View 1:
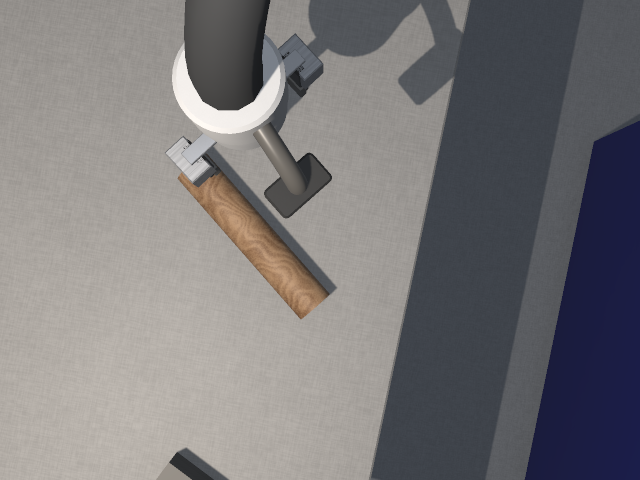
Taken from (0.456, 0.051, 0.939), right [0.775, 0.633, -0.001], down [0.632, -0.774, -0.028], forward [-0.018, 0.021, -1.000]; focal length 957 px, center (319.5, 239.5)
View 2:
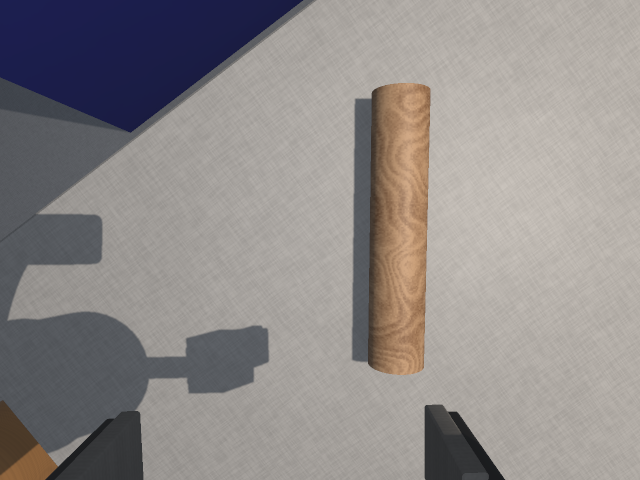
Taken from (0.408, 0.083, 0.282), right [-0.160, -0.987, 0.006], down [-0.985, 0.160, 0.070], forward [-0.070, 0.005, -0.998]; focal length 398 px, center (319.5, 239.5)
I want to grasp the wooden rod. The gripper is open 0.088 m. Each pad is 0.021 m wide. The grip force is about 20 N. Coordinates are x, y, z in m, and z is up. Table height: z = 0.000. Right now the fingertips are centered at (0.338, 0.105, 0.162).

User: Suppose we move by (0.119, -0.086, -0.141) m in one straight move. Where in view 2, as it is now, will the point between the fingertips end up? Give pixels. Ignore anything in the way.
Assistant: (403, 121)

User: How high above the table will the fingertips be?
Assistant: 0.021 m

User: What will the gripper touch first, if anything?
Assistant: Nothing

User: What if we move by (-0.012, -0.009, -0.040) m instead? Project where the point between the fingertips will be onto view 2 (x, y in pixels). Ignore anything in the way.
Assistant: (317, 412)

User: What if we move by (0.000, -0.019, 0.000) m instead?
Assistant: (344, 435)

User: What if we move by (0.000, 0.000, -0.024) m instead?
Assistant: (288, 407)

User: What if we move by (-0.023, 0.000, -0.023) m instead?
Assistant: (298, 465)
